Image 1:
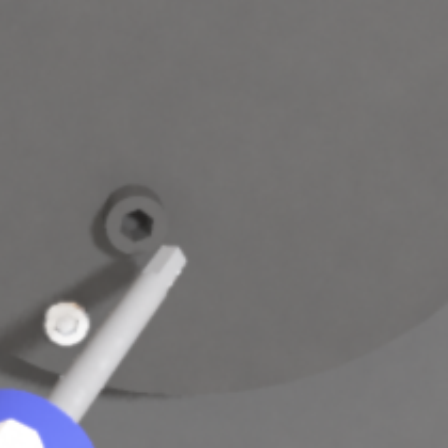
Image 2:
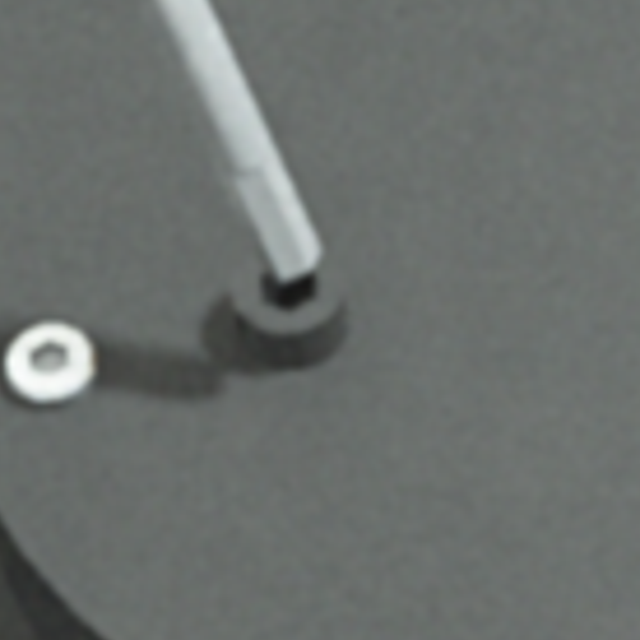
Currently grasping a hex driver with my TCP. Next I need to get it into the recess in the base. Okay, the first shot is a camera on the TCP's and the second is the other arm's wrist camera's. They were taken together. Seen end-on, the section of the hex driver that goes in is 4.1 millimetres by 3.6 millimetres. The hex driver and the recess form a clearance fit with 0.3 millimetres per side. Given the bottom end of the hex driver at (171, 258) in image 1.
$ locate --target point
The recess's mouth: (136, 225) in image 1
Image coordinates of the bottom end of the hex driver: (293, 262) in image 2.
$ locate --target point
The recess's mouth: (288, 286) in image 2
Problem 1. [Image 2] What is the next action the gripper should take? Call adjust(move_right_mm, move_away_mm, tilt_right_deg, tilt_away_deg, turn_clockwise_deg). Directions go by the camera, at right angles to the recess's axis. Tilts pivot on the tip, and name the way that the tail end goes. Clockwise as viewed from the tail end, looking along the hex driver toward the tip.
adjust(-0.6, 3.8, 13, -17, -19)
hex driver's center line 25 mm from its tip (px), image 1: (114, 336)
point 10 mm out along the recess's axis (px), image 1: (145, 251)
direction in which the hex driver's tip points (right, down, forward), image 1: [0.35, -0.26, 0.90]
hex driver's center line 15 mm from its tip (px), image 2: (215, 97)
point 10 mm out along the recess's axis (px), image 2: (275, 204)
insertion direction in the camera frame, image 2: [-0.07, 0.56, 0.82]
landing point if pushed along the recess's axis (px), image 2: (302, 328)
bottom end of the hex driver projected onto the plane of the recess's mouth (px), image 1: (163, 237)

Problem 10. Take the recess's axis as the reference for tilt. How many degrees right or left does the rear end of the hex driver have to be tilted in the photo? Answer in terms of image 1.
21° right.
